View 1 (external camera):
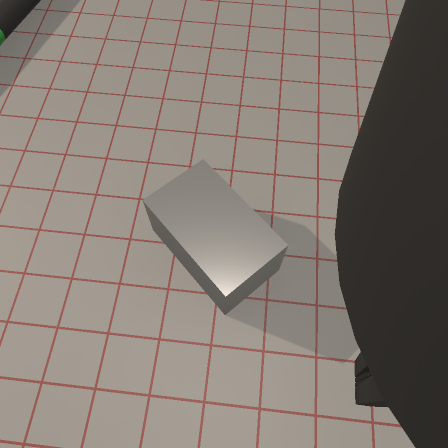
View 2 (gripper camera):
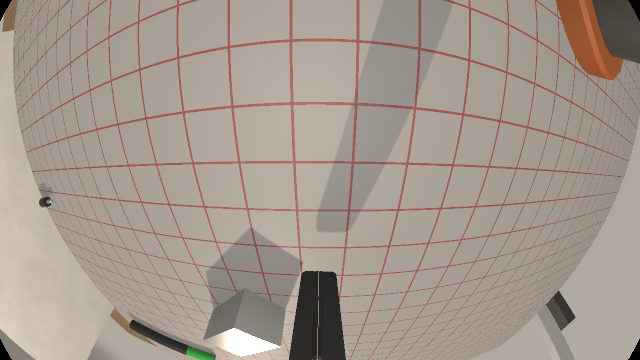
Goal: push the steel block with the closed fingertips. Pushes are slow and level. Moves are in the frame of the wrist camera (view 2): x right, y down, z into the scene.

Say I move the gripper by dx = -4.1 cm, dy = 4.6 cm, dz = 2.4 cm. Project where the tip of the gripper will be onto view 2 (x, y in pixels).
(258, 316)

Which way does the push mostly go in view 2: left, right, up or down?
left

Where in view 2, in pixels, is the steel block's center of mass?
(242, 326)

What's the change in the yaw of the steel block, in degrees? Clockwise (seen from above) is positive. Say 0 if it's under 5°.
0

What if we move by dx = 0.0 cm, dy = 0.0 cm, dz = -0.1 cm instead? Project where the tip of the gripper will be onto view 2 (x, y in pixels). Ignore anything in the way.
(318, 275)
